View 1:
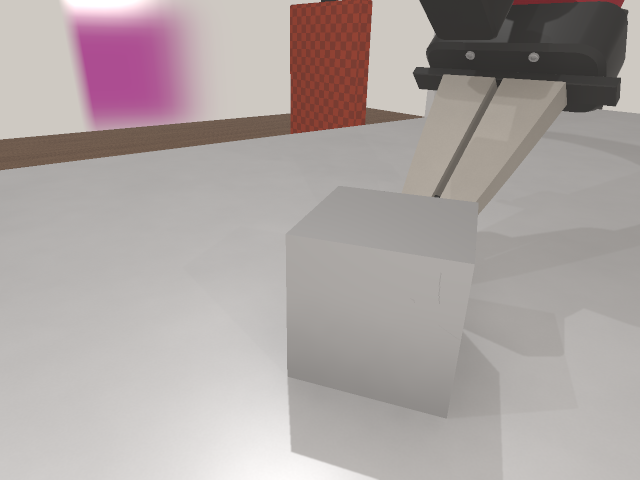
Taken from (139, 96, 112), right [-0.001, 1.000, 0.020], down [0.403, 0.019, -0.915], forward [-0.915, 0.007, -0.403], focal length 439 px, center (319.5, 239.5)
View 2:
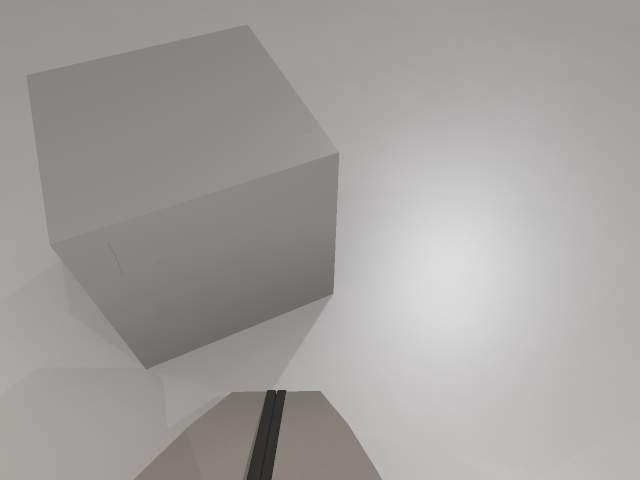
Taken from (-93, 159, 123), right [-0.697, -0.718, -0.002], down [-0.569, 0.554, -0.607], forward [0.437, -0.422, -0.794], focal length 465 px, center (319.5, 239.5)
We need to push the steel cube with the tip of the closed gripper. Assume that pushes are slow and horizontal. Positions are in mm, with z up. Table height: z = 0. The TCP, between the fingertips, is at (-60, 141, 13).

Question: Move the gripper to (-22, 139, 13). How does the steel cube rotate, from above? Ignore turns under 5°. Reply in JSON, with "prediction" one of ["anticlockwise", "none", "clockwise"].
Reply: {"prediction": "clockwise"}
